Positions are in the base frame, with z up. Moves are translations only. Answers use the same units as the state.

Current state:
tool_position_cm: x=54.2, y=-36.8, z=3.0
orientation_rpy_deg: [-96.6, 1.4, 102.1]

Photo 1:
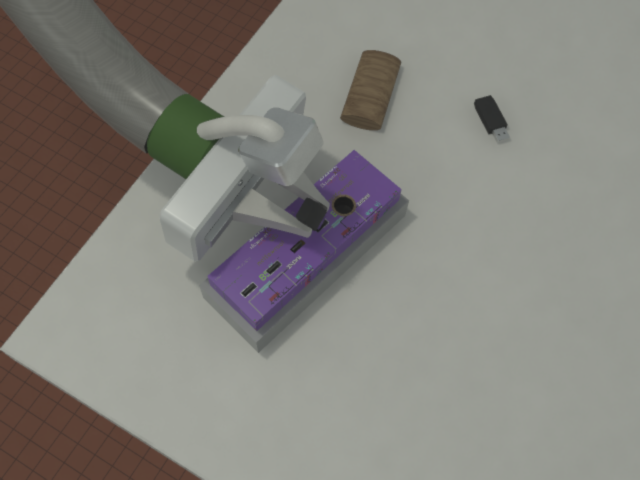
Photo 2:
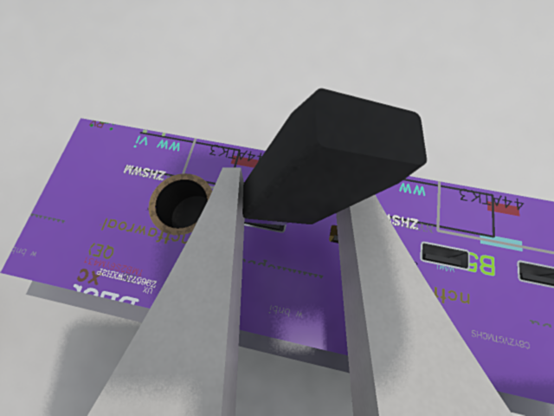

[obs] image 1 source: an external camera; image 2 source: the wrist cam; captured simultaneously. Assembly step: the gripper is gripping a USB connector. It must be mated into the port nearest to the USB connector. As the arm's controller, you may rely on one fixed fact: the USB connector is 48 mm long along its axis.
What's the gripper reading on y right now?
-36.8
